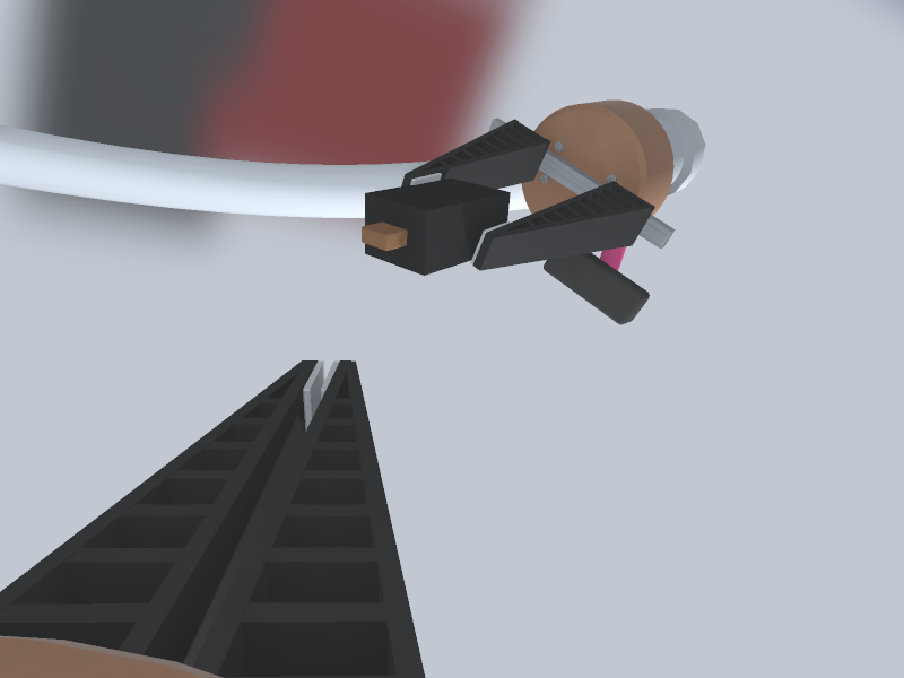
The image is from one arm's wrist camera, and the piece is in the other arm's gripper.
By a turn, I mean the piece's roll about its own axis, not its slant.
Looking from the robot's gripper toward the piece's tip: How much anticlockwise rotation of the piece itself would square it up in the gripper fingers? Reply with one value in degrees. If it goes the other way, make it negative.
20
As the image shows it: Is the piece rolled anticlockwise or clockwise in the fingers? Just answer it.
Anticlockwise
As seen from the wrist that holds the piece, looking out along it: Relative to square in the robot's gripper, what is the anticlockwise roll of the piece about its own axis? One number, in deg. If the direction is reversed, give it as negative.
-20
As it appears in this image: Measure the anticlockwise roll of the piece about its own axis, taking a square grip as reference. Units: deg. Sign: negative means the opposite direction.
20
